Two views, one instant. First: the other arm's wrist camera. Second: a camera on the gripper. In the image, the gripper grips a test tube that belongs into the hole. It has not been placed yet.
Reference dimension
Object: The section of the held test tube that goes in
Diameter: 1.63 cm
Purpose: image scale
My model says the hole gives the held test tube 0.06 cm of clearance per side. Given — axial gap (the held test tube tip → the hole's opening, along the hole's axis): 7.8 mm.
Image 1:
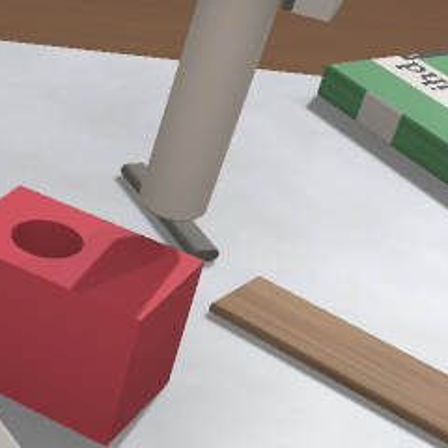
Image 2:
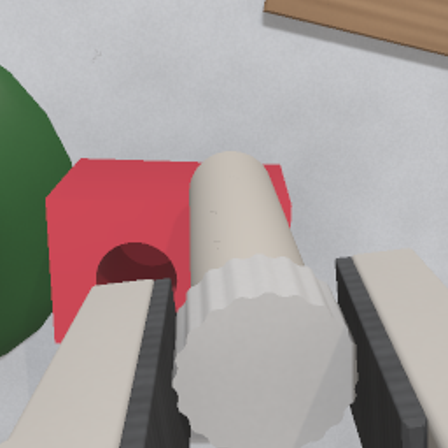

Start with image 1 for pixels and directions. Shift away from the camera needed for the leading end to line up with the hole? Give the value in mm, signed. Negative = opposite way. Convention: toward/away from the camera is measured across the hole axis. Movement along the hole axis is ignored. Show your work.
Image 1: leading end at (171, 204), hole at (47, 238)
Image 2: leading end at (230, 190), hole at (136, 280)
Let g be the gap along the axis, d the offset away from image 1's camera, and s the offset to the right in image 1
s ≈ 26.7 mm
In image 1 it looks 13.2 mm out along the axis: 0.86 g + 0.51 d - 0.02 s = 13.2
In image 2 it looks -22.2 mm out along the axis: 0.4 g - 0.72 d - 0.57 s = -22.2
Solving: g = 7.7 mm, d = 14.0 mm
So: -14.0

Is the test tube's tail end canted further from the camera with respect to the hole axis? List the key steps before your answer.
Leading end at (171, 204)
30 mm back along its center line: (208, 91)
If it were straight, that would be at (203, 88)
The difference has a component of 2.3 px nearer to the camera
At about 1.84 px/mm, that's 2.3 / 1.84 = 1.2 mm
Its tail end leans asin(1.2 / 30) = 2° that way, so its leading end points further from the camera
So: no
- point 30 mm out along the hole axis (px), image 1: (70, 124)
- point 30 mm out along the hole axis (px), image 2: (116, 345)
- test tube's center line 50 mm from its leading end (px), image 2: (252, 299)
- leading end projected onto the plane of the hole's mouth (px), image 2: (230, 180)
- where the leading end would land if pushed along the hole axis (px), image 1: (164, 232)
